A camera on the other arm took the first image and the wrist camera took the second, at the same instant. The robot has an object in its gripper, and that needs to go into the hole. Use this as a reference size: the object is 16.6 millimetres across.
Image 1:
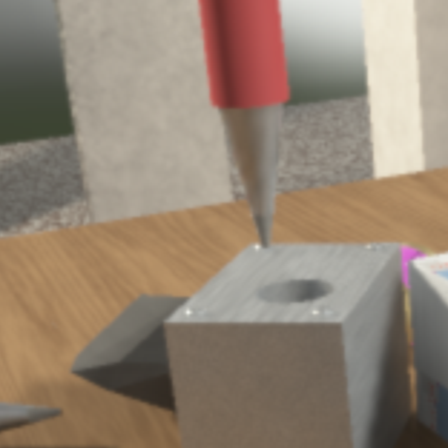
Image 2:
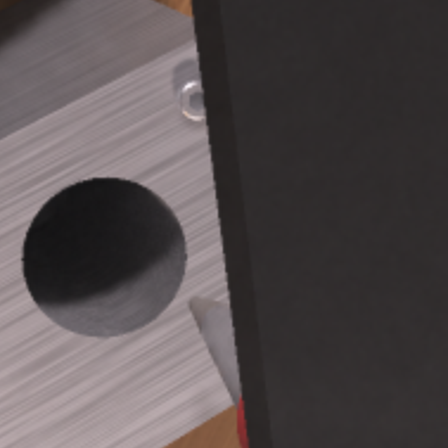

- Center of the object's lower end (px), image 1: (266, 247)
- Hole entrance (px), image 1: (295, 291)
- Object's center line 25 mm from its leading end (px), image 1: (253, 135)
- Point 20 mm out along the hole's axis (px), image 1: (286, 204)
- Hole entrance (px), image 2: (106, 259)
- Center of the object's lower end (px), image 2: (196, 303)
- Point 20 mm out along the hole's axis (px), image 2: (170, 315)
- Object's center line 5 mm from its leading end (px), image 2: (213, 318)
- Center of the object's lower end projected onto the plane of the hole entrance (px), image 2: (159, 272)
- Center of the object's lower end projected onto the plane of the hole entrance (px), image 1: (271, 296)

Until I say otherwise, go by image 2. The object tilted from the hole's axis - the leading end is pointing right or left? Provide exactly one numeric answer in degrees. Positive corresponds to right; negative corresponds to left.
0

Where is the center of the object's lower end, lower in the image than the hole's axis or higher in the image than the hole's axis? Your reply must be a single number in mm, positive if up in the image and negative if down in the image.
-2.7

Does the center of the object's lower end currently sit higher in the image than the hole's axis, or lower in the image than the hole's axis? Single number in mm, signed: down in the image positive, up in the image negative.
2.7

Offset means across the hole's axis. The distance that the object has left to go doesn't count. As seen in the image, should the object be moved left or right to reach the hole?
Left

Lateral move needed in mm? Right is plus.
-5.5 mm

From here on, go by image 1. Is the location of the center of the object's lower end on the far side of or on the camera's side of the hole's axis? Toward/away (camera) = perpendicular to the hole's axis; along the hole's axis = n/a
Camera's side

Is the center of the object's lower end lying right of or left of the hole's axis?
Left

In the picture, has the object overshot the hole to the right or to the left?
It has overshot to the left.
